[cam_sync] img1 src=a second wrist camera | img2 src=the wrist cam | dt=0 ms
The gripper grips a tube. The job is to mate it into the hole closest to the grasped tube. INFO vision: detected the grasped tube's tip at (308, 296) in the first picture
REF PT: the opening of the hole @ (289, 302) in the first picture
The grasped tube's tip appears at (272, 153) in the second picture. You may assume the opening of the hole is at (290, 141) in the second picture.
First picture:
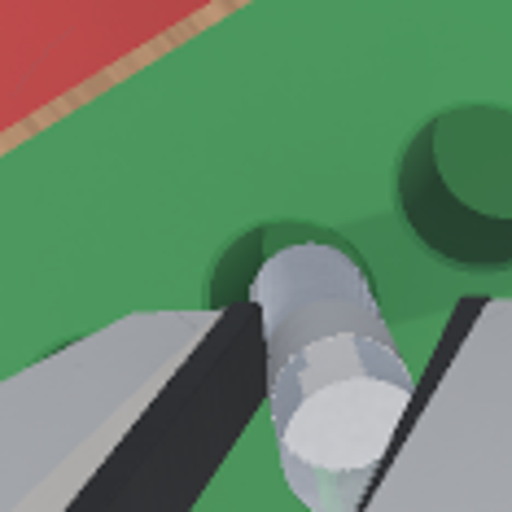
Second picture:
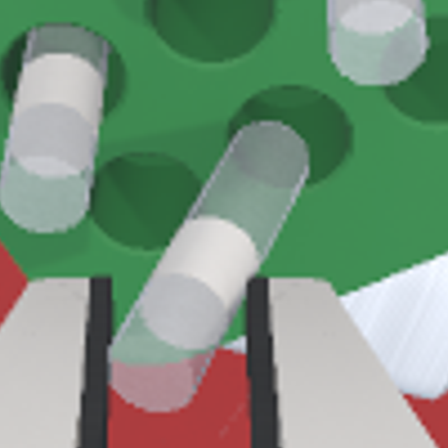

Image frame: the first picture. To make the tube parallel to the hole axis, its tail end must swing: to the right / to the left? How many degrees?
17° left
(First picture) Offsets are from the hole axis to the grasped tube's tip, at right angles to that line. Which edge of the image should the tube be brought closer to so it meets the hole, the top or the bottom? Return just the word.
bottom
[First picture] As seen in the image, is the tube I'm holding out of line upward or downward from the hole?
upward
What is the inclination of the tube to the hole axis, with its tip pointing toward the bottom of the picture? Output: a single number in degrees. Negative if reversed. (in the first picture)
1
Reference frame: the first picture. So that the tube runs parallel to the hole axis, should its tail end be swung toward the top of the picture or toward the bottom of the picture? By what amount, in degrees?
1° down
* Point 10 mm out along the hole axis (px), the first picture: (256, 339)
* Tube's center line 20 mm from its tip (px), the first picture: (331, 367)
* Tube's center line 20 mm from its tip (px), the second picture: (211, 262)
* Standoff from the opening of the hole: 1.2 mm
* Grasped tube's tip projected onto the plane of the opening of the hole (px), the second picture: (272, 147)
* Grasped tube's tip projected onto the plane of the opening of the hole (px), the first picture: (312, 292)
